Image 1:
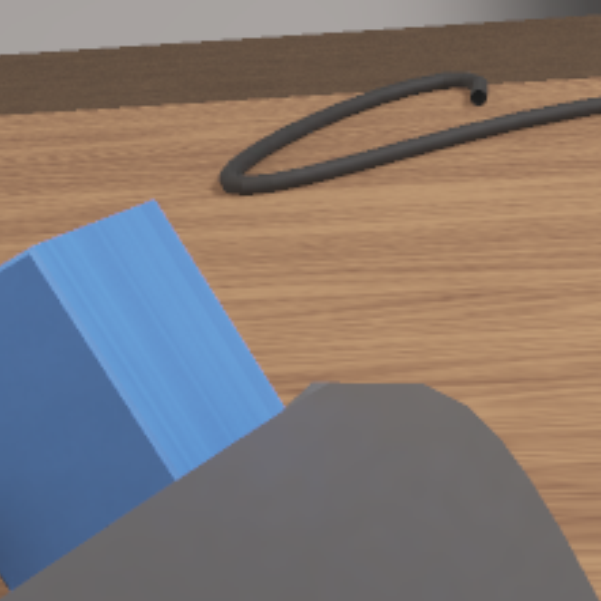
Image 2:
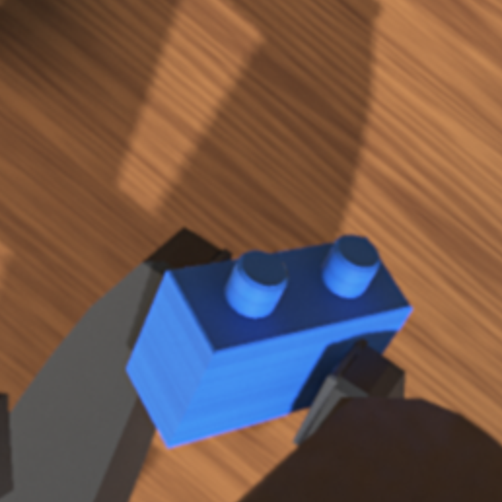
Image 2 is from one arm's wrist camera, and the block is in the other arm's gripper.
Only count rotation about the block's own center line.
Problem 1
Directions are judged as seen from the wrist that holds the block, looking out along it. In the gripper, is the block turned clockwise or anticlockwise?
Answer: anticlockwise

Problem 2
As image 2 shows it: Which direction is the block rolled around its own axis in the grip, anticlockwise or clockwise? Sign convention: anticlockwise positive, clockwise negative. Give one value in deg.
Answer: -31

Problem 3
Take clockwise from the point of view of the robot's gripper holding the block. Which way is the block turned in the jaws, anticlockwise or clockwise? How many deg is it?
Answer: anticlockwise, 31 degrees
